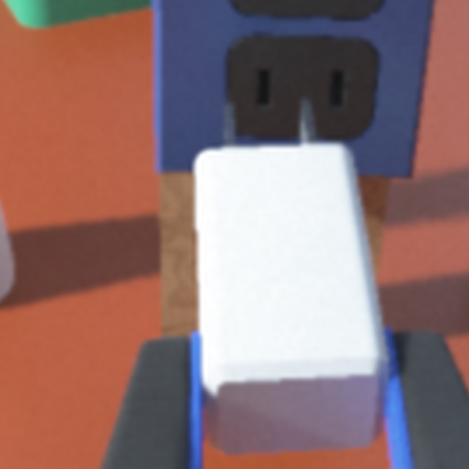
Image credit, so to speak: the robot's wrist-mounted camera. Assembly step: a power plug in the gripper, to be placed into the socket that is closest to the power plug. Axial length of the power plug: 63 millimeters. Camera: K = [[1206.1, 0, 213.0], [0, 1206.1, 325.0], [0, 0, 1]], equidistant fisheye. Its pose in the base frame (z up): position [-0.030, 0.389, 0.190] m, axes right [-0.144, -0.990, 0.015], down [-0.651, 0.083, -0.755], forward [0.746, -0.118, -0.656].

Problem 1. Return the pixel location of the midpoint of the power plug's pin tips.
[266, 115]
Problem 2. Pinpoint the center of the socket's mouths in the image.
[301, 89]
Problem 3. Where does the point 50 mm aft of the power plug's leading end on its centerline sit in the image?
[289, 339]
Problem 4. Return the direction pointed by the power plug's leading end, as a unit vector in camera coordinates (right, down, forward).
[-0.03, -0.73, 0.68]
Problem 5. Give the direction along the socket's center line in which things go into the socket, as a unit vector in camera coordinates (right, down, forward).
[0.01, -0.66, 0.75]
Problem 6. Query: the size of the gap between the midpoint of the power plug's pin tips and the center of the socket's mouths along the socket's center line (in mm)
10 mm
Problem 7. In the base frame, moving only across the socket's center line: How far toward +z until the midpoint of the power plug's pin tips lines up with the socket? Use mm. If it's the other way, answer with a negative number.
-1
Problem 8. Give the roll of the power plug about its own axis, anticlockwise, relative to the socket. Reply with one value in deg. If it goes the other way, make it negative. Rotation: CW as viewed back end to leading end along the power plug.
+3
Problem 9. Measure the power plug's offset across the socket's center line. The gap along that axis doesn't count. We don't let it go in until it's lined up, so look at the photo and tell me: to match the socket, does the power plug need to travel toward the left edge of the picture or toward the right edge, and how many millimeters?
Toward the right edge, 6 mm
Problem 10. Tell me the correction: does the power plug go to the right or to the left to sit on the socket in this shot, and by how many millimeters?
To the right, 6 millimeters
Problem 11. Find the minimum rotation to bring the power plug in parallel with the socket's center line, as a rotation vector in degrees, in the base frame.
[1, 6, -2]
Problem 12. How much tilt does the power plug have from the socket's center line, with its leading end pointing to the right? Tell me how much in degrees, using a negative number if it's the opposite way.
-1
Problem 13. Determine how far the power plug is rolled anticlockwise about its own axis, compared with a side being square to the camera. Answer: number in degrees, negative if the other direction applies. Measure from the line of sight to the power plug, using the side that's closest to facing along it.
-4
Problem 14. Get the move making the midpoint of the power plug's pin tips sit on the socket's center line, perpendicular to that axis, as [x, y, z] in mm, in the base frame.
[-1.0, -6.3, -0.8]
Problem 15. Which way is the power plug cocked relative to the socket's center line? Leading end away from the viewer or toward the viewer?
Toward
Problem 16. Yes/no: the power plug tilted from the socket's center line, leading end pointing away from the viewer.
No
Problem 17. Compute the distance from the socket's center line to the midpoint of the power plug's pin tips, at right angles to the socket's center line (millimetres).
6 mm
